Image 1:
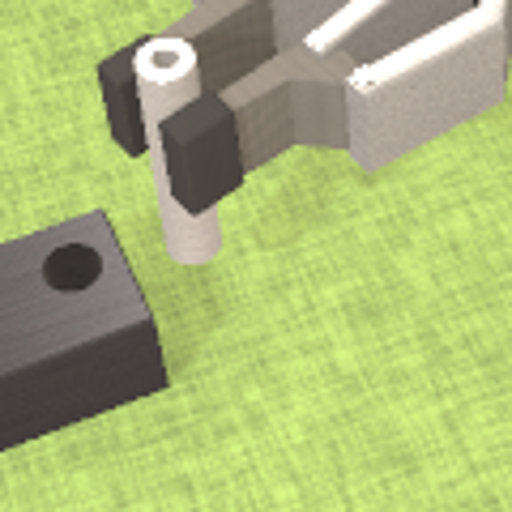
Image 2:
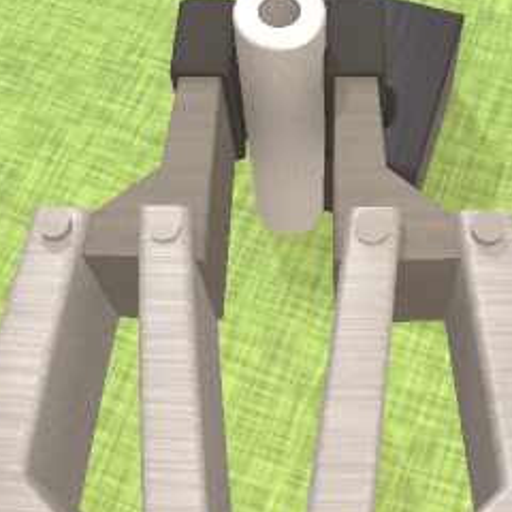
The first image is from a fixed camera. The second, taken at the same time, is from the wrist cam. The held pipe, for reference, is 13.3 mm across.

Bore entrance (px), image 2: [365, 105]
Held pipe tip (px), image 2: [289, 204]
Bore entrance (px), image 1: [72, 267]
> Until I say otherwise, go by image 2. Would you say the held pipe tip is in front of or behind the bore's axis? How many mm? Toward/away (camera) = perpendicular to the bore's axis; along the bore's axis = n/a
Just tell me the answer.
In front, 24.6 mm
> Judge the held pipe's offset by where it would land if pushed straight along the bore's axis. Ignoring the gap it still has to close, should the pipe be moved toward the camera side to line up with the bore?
No
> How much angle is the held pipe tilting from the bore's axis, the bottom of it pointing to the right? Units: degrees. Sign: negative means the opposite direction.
-1
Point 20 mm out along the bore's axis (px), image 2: [367, 49]
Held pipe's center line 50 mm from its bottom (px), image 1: [170, 97]
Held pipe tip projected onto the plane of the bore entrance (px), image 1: [195, 248]
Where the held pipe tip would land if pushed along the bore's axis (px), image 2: [290, 209]
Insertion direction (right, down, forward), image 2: [-0.01, 0.58, 0.82]
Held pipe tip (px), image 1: [194, 243]
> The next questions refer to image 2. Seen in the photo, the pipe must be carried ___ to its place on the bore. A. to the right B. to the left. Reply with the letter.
A
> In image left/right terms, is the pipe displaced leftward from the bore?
Yes
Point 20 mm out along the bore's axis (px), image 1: [58, 215]
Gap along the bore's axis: 2.2 mm
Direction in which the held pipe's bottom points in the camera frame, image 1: [0.02, 0.65, 0.76]
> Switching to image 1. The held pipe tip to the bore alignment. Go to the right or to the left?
Left
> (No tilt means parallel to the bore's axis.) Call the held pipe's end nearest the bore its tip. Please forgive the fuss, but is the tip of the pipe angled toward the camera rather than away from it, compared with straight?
Yes
